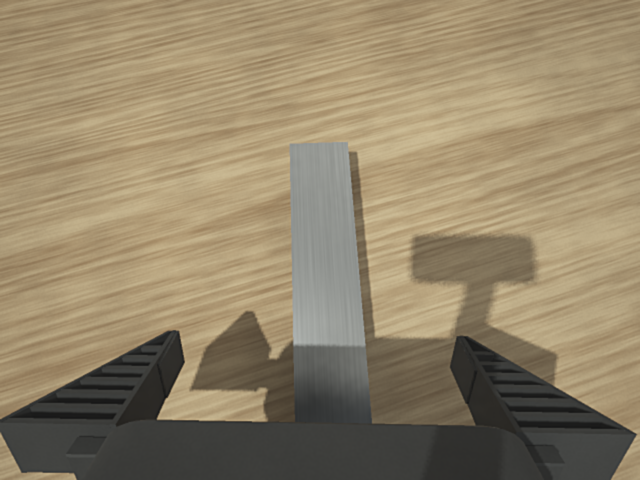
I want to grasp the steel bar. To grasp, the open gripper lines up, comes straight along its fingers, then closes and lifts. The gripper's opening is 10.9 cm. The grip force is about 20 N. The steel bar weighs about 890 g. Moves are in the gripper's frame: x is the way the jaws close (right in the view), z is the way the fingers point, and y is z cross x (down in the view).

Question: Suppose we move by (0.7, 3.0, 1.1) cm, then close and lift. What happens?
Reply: It swings in the fingers, since they grip too far from its center of mass.
